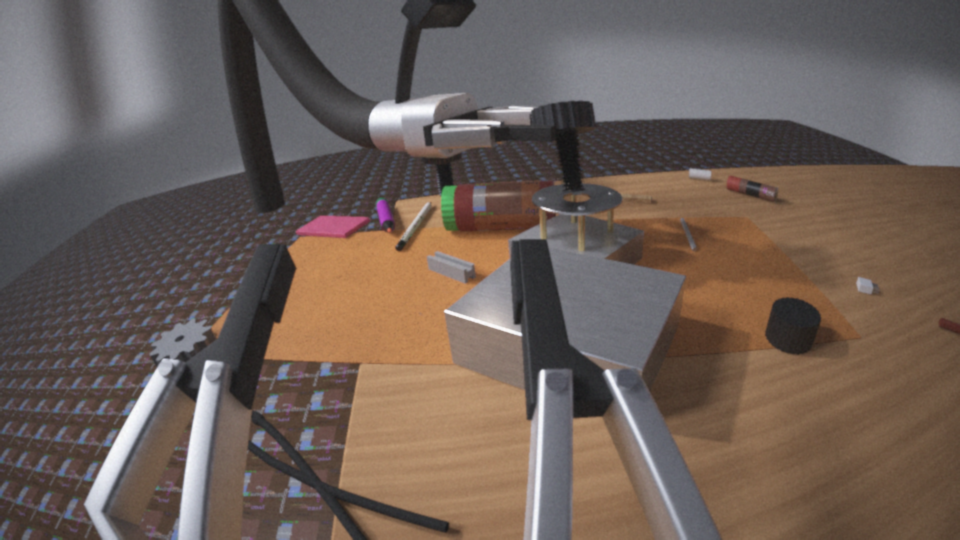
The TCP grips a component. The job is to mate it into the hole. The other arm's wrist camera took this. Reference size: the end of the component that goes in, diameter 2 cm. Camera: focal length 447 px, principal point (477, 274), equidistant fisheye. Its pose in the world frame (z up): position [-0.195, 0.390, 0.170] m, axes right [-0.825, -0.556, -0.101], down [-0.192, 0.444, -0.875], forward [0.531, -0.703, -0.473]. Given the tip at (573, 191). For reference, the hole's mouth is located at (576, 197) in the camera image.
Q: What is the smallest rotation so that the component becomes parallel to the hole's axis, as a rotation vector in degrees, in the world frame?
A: [-14, -12, 0]
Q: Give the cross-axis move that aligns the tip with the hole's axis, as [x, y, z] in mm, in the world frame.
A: [-2.2, 0.1, 0.0]
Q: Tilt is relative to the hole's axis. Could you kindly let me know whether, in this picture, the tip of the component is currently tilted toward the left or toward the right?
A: The tip is tilted toward the right.
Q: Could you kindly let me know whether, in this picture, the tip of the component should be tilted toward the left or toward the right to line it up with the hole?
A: The tip should be tilted toward the left.
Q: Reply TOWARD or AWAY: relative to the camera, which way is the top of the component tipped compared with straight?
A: AWAY
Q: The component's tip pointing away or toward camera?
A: toward
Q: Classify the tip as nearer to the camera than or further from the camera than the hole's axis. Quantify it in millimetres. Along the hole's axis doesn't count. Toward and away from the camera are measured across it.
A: Unclear from this view: probably between 7.0 mm nearer and 3.0 mm further. I'd look again from closer, or from another side.
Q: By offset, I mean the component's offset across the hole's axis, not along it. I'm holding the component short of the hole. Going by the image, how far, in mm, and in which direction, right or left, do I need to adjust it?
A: 2.0 mm, right
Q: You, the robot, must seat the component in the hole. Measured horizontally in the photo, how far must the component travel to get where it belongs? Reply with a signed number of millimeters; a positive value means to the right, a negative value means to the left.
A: +2.0 mm
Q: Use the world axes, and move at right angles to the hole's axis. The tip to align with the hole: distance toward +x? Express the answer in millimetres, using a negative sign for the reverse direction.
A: -2.2
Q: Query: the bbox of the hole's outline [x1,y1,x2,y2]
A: [562, 192, 590, 201]
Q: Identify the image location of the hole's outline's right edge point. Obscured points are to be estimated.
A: (590, 197)
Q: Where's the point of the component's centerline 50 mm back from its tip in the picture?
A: (564, 127)
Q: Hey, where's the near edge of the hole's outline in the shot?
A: (576, 201)
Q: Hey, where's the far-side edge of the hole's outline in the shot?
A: (576, 192)
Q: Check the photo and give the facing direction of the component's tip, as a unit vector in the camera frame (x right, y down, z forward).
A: [0.14, 0.98, 0.17]
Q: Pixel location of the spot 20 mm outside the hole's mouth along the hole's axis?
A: (576, 171)
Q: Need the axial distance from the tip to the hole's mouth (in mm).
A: 4.0 mm
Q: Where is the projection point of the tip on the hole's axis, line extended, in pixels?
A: (576, 192)
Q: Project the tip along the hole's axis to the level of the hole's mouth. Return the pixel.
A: (574, 196)
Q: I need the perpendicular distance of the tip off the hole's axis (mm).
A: 2.2 mm
